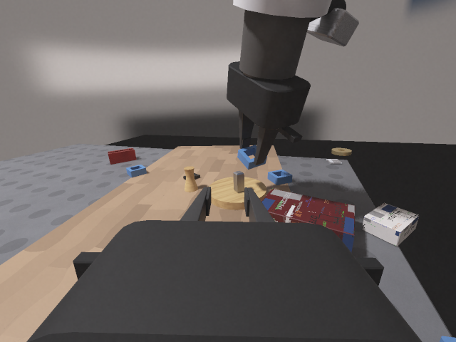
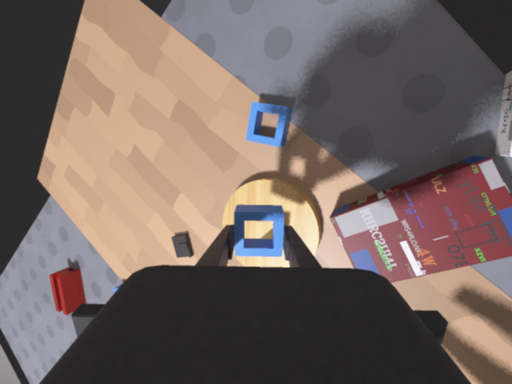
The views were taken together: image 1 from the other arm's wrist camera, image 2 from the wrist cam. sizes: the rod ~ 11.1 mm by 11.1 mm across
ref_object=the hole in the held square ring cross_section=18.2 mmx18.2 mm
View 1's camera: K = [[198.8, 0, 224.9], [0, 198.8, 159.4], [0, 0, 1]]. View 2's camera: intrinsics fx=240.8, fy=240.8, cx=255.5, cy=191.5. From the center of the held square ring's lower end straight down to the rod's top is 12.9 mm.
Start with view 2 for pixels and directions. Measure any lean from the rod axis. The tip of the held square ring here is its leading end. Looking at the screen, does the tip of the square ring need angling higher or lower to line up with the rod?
Lower

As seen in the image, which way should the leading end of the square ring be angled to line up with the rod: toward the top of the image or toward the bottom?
bottom

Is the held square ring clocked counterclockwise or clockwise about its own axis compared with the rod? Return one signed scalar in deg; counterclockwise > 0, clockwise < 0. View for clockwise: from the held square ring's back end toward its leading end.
1

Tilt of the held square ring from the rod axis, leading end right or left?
Left

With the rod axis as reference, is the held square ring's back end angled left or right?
Right

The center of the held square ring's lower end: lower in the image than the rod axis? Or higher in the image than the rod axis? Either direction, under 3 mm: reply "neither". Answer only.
Higher

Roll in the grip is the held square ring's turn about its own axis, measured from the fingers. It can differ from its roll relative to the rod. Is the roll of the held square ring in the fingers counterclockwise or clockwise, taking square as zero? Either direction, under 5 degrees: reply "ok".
ok
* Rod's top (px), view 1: x=238, y=172
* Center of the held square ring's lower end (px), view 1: x=251, y=160
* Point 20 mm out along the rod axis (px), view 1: x=238, y=158
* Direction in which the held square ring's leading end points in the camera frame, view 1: [-0.06, 0.75, 0.65]
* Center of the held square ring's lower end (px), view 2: x=258, y=225
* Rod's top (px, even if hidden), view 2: x=265, y=248
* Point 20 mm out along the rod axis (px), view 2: x=253, y=260
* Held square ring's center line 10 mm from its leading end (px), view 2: x=258, y=233
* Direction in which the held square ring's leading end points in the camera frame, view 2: [0.02, -0.29, 0.96]
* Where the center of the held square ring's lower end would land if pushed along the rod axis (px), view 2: x=266, y=220
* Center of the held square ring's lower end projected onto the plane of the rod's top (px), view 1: x=251, y=168

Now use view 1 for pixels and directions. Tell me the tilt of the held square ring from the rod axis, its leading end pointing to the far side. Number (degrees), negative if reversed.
23
